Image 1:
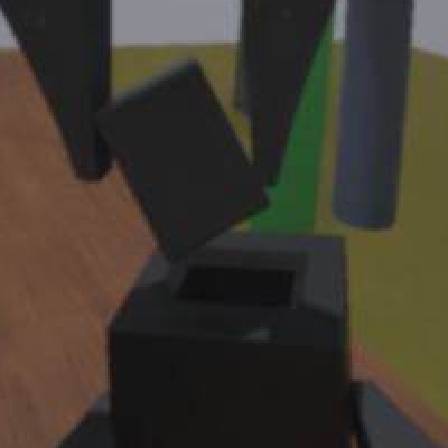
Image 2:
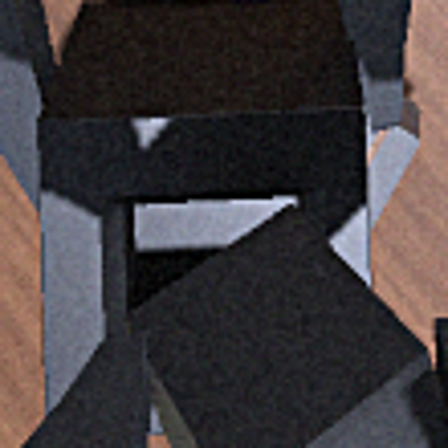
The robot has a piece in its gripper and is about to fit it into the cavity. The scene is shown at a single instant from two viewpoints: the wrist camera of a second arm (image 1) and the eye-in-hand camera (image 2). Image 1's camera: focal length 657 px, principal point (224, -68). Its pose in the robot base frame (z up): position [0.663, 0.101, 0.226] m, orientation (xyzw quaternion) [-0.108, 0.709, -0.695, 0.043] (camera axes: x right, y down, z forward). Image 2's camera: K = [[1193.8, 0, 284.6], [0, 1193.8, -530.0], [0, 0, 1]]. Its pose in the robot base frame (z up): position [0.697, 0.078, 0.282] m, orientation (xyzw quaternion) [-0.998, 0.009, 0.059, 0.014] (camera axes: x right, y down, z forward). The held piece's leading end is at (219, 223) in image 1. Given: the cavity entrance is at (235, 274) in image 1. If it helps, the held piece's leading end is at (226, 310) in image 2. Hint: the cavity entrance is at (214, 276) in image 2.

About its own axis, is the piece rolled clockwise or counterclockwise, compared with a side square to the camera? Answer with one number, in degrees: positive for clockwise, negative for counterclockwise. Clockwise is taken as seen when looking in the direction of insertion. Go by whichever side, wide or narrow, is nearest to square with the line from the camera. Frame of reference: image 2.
15
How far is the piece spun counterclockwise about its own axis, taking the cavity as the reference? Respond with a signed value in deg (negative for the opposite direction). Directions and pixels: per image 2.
17
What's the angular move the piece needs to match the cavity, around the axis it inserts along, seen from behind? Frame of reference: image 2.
17 degrees clockwise
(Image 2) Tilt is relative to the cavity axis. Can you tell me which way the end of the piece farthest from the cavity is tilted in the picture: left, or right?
Right
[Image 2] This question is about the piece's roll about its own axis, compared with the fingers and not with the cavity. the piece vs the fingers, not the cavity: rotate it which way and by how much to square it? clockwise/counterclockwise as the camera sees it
clockwise, 17°
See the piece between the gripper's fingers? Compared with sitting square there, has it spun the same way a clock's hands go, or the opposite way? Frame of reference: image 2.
It has spun the opposite way to a clock's hands, by 17°.
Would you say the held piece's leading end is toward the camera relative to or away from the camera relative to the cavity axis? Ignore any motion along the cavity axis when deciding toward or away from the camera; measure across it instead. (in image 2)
toward
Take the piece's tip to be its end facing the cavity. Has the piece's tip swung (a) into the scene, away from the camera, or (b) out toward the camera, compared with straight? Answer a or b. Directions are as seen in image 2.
a
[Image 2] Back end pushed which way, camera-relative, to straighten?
Away from the camera.
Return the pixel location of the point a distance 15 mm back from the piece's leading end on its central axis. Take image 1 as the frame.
(169, 127)
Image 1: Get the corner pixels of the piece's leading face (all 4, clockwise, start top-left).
(173, 238), (260, 188), (268, 207), (173, 262)
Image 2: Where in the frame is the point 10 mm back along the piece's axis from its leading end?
(280, 385)
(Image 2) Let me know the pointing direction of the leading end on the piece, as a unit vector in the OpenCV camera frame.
[-0.45, 0.07, 0.89]
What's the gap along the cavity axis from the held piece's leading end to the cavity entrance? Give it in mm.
8.5 mm
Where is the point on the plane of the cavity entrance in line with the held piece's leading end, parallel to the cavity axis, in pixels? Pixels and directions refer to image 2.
(229, 247)
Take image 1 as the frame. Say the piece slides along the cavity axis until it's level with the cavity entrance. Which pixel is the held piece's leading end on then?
(222, 283)
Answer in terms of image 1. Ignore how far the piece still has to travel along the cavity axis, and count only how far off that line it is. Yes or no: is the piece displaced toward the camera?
Yes
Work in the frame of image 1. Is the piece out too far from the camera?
No
